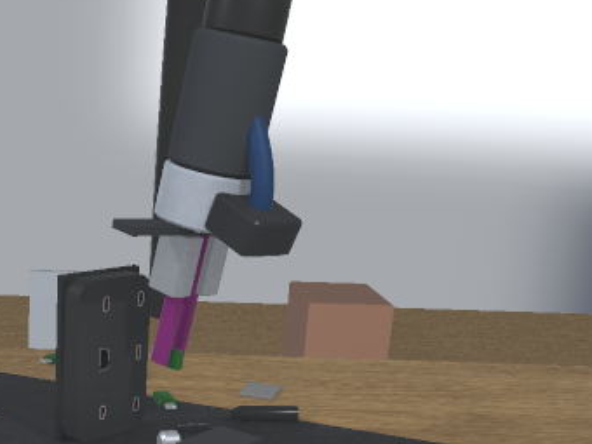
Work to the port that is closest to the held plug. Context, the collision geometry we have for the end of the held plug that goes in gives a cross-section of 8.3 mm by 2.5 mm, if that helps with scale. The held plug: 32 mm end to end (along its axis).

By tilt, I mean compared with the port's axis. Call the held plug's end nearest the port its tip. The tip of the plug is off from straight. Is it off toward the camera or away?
away

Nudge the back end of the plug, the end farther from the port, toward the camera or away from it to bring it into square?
Away from it

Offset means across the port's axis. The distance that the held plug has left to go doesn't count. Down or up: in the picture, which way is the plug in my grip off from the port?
up

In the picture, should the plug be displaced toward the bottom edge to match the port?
Yes

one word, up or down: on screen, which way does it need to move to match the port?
down
